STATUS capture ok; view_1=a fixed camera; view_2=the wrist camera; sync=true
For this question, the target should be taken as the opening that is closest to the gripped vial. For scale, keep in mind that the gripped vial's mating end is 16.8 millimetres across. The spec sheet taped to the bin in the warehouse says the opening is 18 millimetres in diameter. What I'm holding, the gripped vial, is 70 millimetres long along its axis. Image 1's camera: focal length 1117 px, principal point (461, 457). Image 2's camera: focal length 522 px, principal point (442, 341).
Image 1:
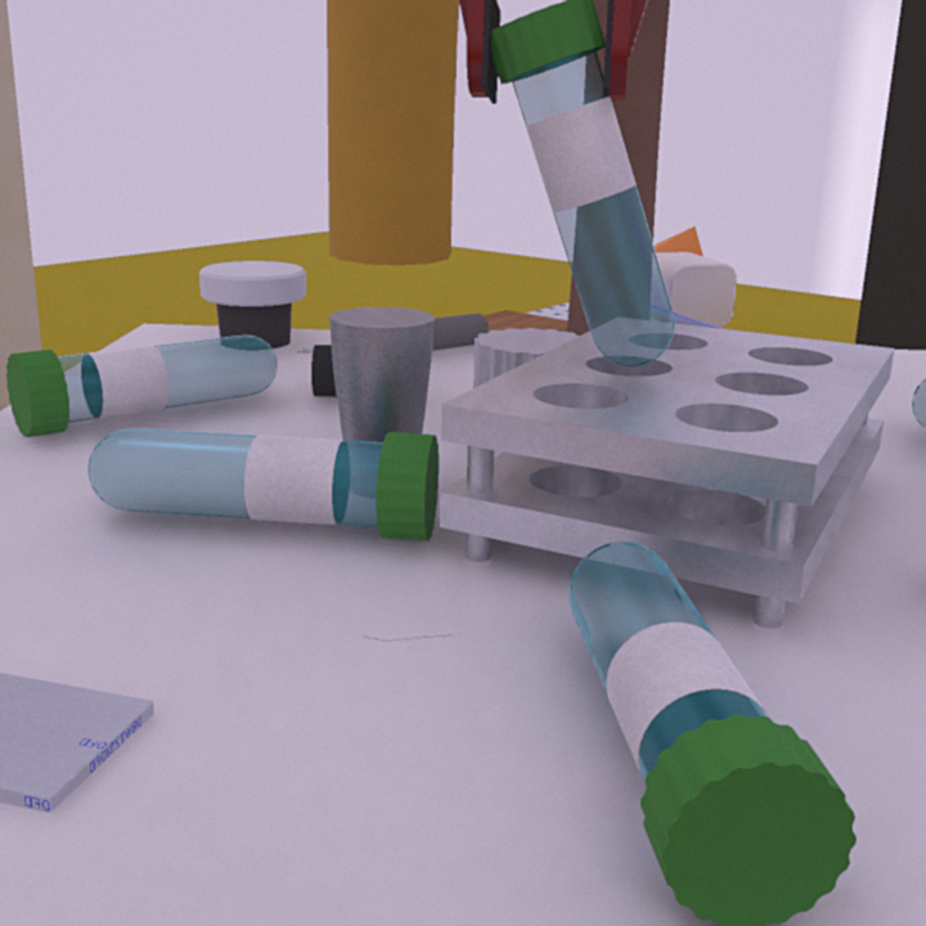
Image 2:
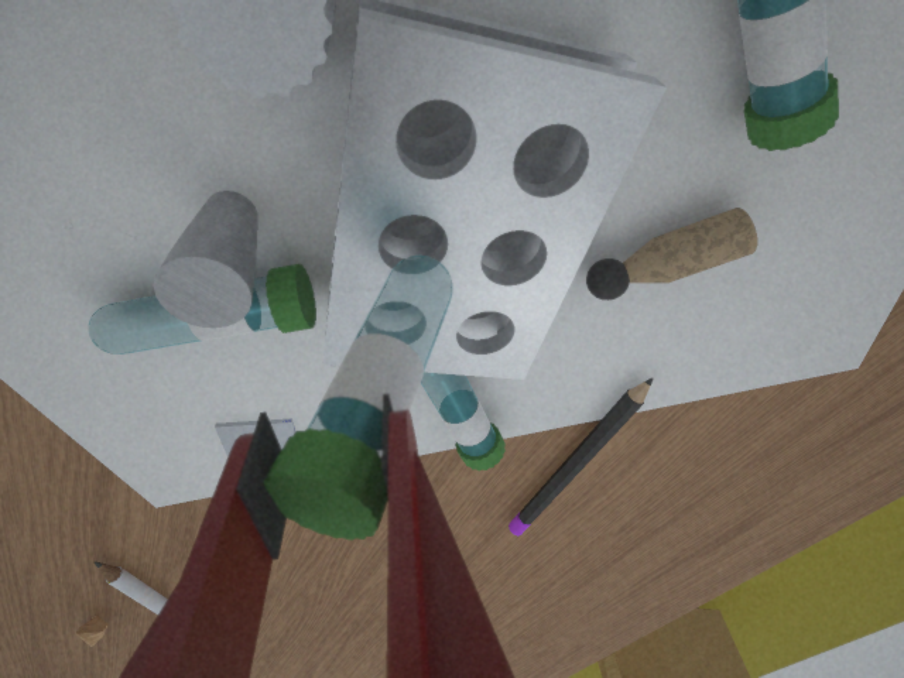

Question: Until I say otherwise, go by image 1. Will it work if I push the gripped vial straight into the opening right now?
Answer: No. Tilt the gripped vial's tail end 21° right, pivoting on its tip. Move the gripped vial 3.1 mm left and 6.4 mm away from the camera. Then slide it straight in.
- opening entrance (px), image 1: (628, 365)
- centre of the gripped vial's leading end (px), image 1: (644, 363)
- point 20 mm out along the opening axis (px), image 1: (635, 269)
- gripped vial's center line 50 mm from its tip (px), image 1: (569, 119)
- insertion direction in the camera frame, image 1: [-0.02, 0.95, 0.32]
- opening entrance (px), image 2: (413, 245)
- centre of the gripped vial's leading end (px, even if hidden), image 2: (428, 269)
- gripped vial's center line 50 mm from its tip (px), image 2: (360, 419)
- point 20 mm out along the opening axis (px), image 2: (419, 294)
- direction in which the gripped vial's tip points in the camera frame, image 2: [0.25, -0.68, 0.69]
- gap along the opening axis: 2.2 mm
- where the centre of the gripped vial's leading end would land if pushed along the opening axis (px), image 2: (427, 264)
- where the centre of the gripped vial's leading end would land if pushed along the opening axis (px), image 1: (643, 373)
